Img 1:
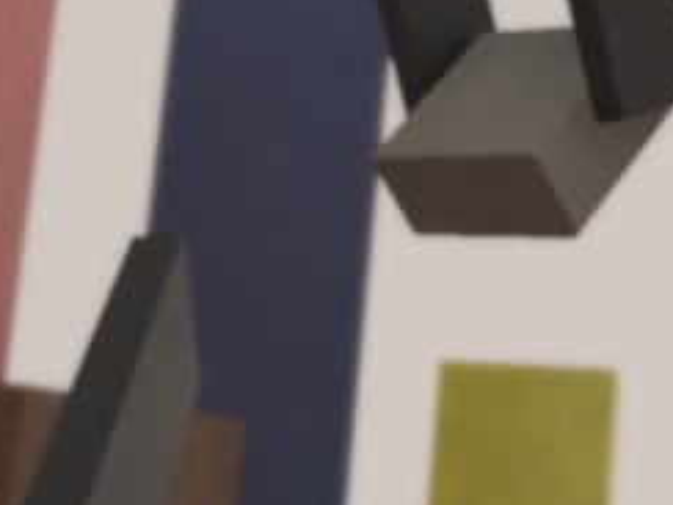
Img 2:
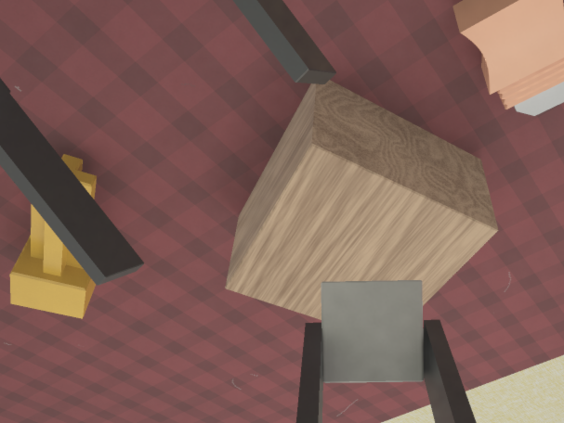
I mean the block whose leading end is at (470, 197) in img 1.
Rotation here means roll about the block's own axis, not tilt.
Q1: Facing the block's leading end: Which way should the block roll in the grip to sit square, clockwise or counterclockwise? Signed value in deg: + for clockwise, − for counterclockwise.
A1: -7

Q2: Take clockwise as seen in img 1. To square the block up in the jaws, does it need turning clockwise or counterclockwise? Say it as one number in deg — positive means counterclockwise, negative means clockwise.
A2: +7

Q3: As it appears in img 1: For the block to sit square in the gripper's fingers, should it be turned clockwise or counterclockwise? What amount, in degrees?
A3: 7° counterclockwise

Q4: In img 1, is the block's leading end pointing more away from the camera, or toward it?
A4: Toward
